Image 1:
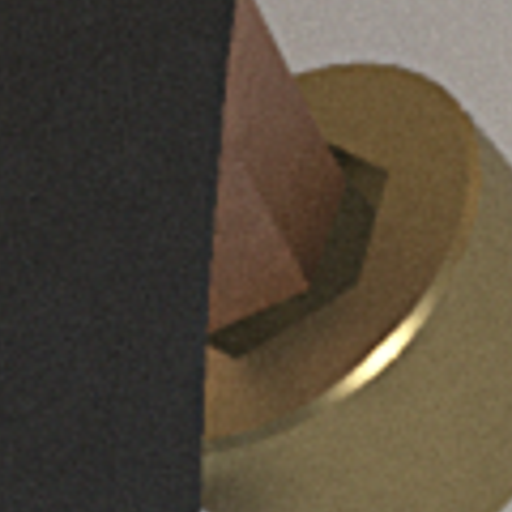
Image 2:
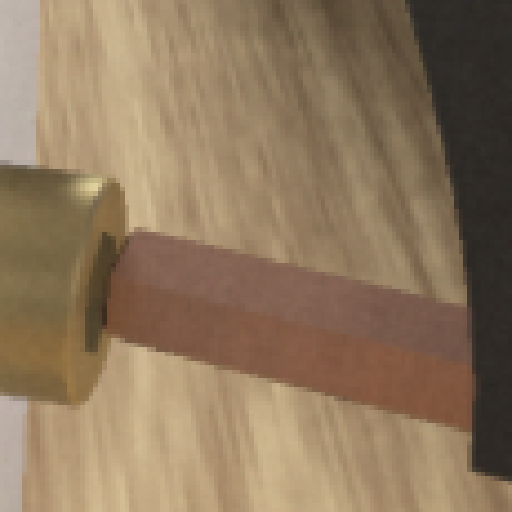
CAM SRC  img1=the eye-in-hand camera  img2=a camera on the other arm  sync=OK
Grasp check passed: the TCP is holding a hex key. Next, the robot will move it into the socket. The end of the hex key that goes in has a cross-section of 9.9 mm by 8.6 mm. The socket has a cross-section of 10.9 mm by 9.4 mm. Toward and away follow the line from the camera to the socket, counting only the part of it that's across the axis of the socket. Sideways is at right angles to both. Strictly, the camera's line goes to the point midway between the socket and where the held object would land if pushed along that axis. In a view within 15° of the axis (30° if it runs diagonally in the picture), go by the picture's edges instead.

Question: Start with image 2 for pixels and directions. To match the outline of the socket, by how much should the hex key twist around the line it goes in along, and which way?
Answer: Anticlockwise, 2°.
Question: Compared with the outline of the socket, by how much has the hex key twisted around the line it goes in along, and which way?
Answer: Clockwise, 2°.
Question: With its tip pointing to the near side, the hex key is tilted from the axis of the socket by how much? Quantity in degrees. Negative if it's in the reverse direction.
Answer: -11
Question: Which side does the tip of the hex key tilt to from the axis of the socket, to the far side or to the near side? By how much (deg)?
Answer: 11° to the far side
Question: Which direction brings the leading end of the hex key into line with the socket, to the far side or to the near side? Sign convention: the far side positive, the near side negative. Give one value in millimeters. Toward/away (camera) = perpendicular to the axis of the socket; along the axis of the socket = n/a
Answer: -0.2
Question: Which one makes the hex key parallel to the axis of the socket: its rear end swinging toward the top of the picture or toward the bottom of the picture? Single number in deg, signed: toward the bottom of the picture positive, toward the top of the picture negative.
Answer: -6
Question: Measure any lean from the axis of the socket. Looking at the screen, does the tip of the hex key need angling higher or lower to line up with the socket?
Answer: Lower
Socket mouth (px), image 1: (272, 242)
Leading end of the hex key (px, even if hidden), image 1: (231, 240)
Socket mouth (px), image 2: (99, 293)
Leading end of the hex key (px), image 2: (124, 284)
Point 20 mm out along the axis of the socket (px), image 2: (347, 328)
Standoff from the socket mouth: 1.8 mm
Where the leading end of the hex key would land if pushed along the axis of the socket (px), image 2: (102, 281)
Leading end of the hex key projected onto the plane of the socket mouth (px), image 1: (252, 261)
